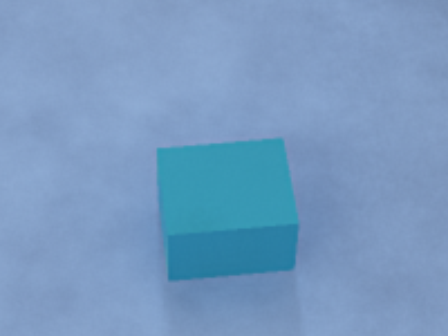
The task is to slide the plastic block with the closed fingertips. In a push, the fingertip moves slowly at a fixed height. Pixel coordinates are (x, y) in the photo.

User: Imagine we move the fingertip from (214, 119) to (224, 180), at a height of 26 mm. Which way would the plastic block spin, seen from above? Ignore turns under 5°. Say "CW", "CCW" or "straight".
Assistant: straight
